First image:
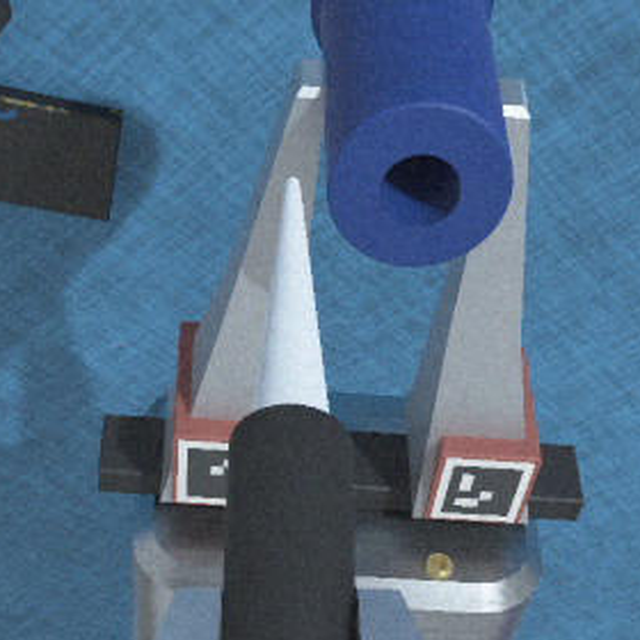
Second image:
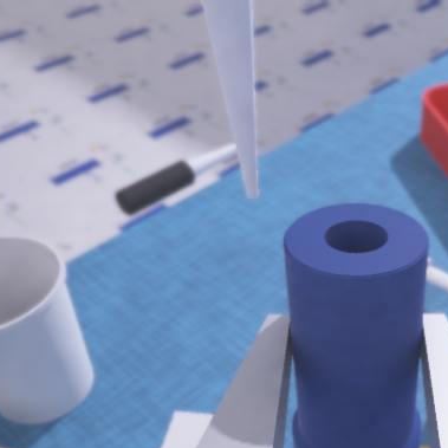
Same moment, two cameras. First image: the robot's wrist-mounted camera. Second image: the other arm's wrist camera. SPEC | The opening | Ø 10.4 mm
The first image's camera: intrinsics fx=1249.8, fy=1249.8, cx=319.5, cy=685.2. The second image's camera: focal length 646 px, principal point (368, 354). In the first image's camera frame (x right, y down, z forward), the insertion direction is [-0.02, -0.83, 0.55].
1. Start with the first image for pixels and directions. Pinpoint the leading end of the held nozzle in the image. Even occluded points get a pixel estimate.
(292, 183)

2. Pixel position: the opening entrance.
(420, 191)

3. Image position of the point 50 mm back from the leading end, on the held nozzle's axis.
(289, 510)

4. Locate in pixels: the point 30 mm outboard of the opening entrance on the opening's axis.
(436, 356)

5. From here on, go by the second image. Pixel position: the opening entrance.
(356, 236)

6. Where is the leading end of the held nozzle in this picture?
(252, 196)

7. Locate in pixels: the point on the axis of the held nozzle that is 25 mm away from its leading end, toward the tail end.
(230, 25)

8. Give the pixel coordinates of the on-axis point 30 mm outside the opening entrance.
(355, 33)

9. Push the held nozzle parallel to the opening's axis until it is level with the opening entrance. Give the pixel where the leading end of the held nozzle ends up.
(256, 226)

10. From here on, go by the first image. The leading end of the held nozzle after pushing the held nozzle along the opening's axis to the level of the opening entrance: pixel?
(292, 156)

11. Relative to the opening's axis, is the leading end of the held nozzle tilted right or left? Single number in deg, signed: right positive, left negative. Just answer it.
+1

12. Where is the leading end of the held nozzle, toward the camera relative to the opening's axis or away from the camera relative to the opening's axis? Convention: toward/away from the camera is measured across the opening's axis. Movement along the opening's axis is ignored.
toward

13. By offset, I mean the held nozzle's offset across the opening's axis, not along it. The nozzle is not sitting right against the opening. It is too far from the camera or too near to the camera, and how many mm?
Too near to the camera, by 6 mm.

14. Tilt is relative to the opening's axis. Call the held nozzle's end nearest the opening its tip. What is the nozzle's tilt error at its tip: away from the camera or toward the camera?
The tip is off by 2° toward the camera.

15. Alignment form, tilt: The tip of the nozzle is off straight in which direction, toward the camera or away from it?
The tip is off straight by 2° toward the camera.
